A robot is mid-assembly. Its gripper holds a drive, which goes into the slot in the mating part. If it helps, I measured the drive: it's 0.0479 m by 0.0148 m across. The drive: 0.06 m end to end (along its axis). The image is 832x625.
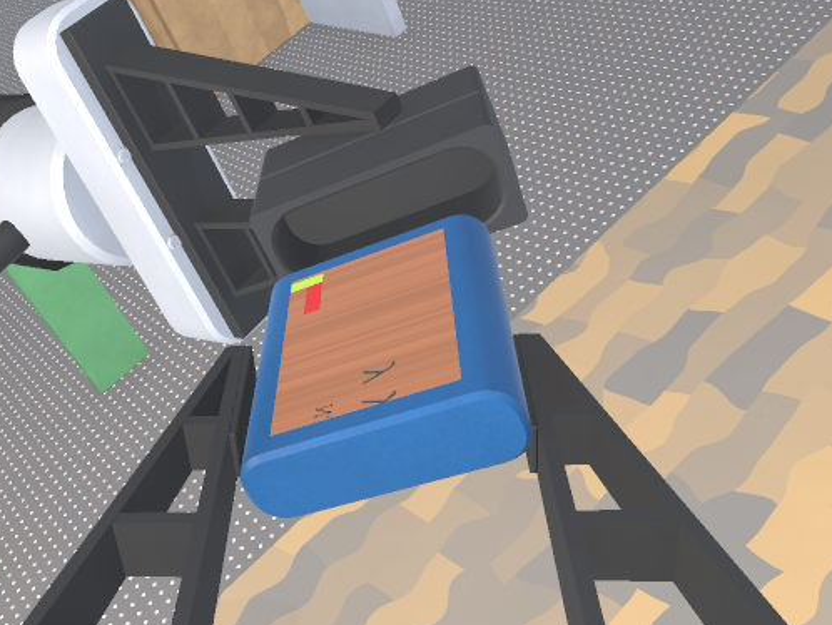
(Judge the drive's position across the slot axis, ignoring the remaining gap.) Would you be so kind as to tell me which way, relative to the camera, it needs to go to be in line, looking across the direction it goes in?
Toward the camera
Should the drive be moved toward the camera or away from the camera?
toward the camera
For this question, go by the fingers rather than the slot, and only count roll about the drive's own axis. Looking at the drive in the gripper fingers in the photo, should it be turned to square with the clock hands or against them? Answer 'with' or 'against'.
with
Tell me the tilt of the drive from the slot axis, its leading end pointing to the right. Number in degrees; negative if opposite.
0
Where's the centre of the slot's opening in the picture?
[384, 218]
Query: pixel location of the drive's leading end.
[379, 272]
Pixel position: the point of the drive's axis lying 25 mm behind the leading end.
[379, 338]
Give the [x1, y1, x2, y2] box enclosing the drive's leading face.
[278, 217, 486, 322]
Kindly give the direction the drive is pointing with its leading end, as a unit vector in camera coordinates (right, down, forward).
[0.16, -0.51, 0.85]
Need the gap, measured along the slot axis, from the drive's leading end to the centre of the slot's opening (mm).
20.9 mm
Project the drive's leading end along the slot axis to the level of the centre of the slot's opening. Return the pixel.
[379, 226]
